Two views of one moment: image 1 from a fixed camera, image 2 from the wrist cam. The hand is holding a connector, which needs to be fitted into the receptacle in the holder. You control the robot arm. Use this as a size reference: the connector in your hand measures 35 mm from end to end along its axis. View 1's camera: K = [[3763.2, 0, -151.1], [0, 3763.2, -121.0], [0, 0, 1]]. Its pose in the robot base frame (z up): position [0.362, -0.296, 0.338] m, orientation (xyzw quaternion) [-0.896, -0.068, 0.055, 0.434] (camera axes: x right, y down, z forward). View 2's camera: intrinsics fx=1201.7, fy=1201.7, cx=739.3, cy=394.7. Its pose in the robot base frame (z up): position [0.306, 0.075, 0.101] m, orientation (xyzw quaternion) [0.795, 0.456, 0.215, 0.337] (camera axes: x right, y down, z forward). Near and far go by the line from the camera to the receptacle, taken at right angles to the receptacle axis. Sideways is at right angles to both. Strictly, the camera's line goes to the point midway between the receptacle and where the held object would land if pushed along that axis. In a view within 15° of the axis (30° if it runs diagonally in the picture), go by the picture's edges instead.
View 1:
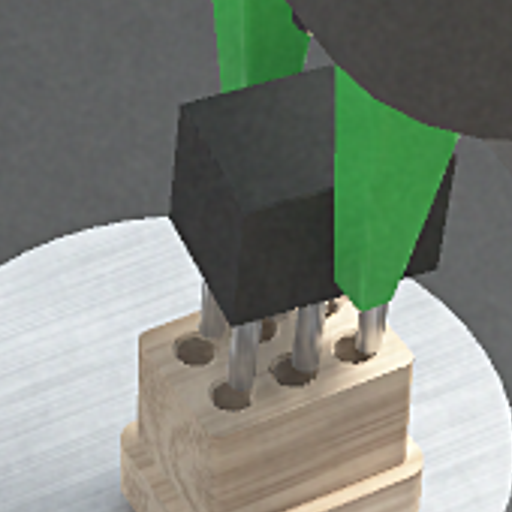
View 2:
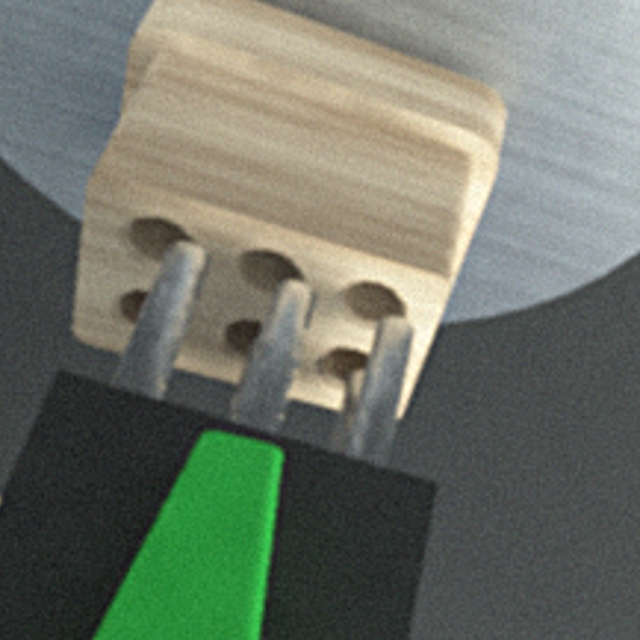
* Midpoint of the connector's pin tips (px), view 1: [289, 336]
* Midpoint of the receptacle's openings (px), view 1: [275, 347]
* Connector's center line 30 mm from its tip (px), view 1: [313, 157]
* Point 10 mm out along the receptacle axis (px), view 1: [278, 284]
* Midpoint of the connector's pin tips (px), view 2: [283, 323]
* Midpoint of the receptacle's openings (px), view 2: [259, 310]
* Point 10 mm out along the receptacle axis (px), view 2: [227, 402]
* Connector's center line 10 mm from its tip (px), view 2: [251, 424]
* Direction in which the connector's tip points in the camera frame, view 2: [0.00, -0.79, 0.61]
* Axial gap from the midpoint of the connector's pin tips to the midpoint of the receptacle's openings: 0.8 mm
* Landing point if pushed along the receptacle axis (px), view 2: [285, 316]
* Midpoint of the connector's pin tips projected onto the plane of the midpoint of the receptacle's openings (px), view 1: [289, 341]

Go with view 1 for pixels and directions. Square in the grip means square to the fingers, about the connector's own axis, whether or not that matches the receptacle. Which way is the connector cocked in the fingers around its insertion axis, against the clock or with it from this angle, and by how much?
With the clock, 6°

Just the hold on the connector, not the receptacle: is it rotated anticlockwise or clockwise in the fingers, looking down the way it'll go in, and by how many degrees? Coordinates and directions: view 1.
Clockwise, 6°

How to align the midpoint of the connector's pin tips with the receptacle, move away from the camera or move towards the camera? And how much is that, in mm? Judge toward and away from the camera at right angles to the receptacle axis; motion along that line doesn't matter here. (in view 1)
Towards, 1.2 mm

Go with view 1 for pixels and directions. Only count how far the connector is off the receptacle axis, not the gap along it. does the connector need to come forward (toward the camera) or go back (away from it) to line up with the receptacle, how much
forward, 1.2 mm

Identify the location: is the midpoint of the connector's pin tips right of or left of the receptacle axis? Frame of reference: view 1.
Right

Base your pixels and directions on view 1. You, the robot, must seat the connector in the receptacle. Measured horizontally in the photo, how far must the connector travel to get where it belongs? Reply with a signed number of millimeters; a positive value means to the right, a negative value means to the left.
-1.6 mm

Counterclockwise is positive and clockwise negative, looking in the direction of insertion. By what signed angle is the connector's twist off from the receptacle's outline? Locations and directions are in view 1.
-6°

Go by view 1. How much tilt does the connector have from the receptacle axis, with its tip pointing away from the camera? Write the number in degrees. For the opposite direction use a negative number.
+5

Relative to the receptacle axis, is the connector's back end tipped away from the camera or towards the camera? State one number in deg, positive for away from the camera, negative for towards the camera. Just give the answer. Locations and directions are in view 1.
-5
